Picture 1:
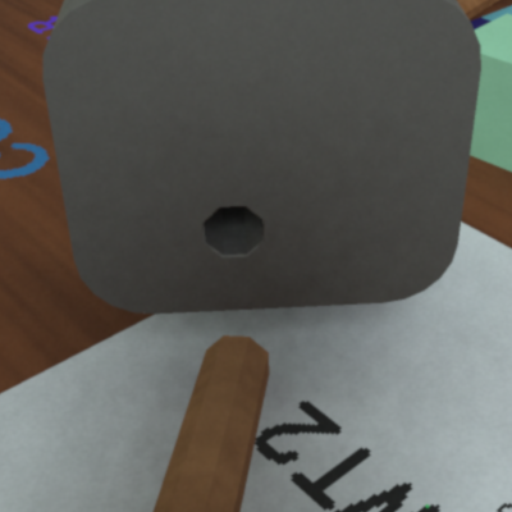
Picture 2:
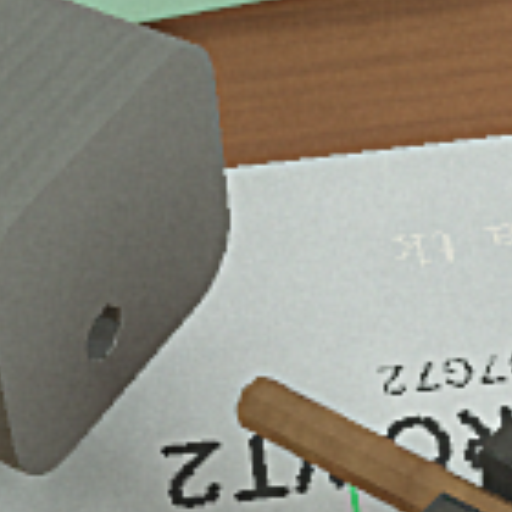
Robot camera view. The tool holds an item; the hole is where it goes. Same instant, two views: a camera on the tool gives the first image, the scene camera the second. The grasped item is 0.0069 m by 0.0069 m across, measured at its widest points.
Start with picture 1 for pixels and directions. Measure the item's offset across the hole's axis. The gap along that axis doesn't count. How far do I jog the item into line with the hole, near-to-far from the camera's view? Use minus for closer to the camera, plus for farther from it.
-1.1 mm
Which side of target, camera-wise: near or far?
Far.
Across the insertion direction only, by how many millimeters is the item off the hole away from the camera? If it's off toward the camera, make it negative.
+1.1 mm
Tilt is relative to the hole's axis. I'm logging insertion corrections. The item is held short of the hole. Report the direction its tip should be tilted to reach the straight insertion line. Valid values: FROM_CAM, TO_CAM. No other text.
TO_CAM
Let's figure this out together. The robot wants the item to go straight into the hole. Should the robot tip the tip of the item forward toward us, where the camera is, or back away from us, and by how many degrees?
Forward toward us, 7 degrees.
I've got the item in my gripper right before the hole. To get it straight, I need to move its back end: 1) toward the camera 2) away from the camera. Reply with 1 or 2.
2
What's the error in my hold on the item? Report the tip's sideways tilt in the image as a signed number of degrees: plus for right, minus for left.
10°
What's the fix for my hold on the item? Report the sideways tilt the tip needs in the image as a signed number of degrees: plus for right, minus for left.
-10°
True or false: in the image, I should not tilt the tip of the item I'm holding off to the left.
False
